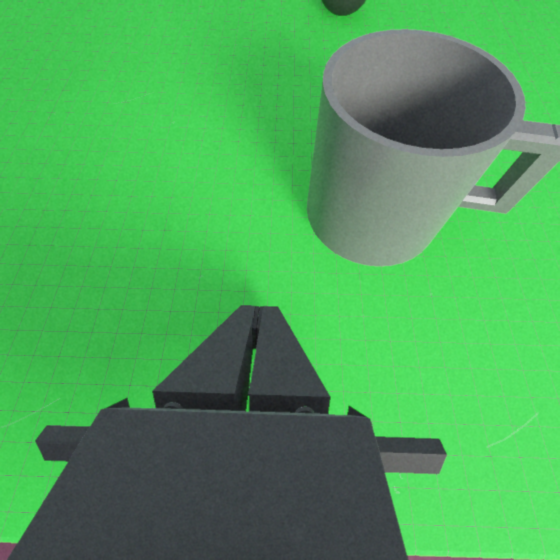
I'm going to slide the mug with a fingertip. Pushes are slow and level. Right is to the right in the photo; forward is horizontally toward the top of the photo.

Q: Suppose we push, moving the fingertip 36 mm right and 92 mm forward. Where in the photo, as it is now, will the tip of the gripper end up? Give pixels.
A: [323, 171]

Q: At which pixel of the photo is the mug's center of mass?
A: [398, 171]

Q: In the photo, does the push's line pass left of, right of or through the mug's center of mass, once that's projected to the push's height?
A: Left of it

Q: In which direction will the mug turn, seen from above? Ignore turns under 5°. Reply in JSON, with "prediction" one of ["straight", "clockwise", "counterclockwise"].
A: {"prediction": "clockwise"}

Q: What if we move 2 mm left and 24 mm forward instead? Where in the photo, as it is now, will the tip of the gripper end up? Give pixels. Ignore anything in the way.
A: [256, 270]

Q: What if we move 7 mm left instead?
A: [244, 315]

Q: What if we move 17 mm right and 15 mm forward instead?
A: [295, 287]
